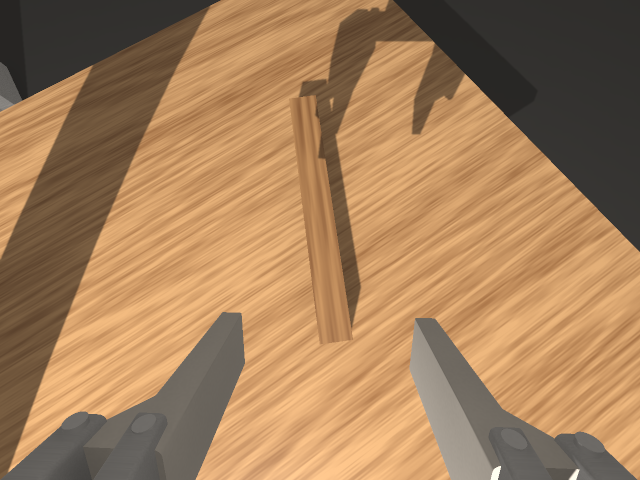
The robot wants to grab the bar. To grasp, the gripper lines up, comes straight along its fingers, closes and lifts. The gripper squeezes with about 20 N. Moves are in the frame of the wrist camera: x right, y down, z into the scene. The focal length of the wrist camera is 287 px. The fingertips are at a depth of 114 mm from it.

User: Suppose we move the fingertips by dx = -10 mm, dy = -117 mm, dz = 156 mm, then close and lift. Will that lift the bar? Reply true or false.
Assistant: true

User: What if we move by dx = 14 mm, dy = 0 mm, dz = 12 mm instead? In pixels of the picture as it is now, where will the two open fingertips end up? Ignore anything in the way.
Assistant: (282, 329) and (435, 334)

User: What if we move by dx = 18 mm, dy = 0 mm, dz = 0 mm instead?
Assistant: (288, 339) and (457, 344)

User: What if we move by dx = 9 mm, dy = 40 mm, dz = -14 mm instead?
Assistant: (258, 466) and (451, 475)

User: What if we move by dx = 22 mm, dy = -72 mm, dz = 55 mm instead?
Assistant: (304, 186) and (419, 188)

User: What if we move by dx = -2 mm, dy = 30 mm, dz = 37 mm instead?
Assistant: (257, 371) and (384, 375)

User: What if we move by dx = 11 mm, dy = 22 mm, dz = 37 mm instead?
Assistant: (282, 355) and (409, 360)

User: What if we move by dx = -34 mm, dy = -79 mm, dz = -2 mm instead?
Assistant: (156, 140) and (326, 142)

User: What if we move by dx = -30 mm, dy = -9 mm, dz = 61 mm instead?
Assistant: (220, 289) and (330, 292)
